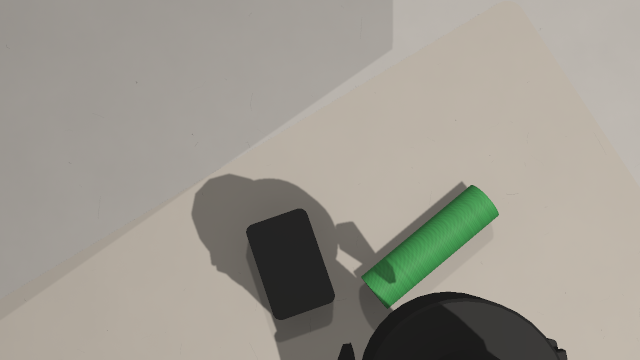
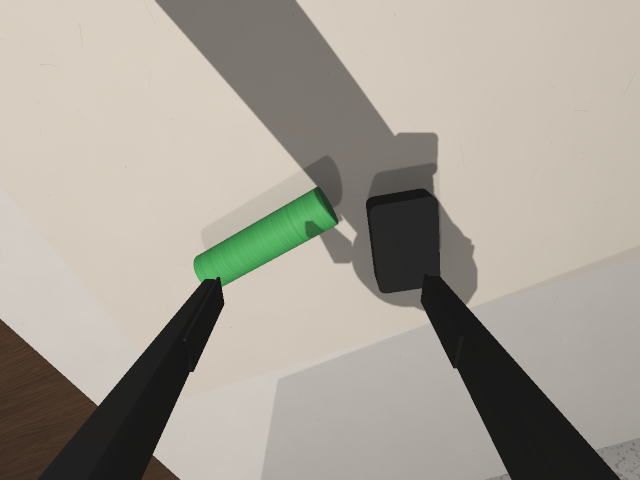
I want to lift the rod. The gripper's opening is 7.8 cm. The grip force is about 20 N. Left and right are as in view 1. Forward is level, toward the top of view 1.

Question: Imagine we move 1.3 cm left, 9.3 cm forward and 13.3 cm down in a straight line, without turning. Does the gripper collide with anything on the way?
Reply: No.
